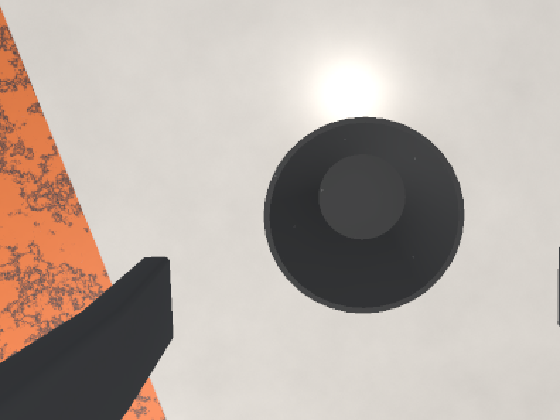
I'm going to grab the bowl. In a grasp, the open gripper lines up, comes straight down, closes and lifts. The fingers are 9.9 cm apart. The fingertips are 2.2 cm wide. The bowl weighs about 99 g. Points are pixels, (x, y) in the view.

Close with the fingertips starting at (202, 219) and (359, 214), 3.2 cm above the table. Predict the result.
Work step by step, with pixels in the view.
Way in: clear.
The fingers overlap it by 1.5 cm from their tips.
Width at the pads: 1.4 cm
Once gripped, the pads press on it about 20° from head-on.
Weight: about 99 g
Center of mass: (363, 204), 5.5 cm horizontally from the middle of where it's gripped
That's more twist than the pads can resist.
Answer: It swings in the fingers, since they grip too far from its center of mass.
